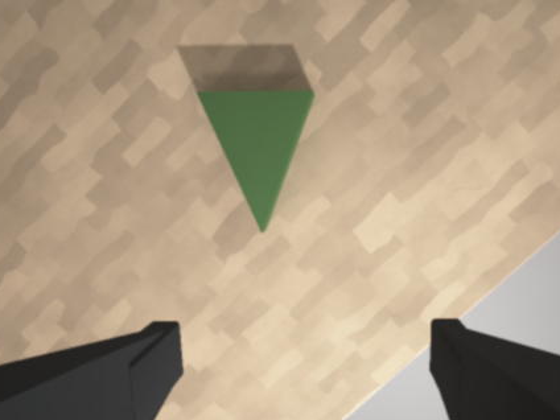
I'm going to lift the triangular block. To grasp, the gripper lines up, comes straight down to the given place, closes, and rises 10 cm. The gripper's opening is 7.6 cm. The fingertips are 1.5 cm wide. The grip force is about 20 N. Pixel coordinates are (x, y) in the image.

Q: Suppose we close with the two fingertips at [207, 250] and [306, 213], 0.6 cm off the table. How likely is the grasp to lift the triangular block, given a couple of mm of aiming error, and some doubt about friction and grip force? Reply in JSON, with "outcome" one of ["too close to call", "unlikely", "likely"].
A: {"outcome": "too close to call"}
